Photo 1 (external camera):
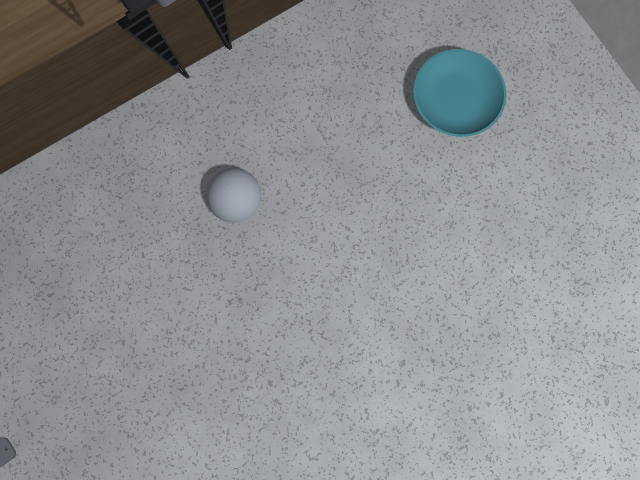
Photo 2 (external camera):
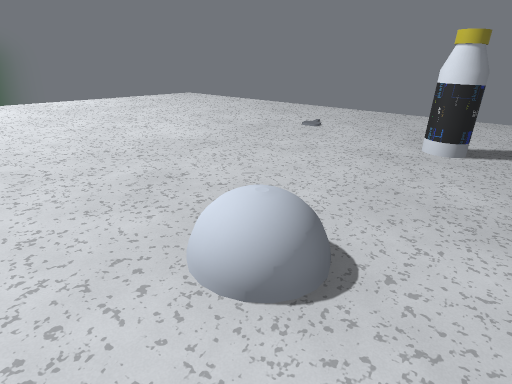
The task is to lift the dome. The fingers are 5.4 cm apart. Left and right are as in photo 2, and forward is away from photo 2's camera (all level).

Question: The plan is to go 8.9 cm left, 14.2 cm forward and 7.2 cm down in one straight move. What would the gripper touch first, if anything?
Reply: The dome
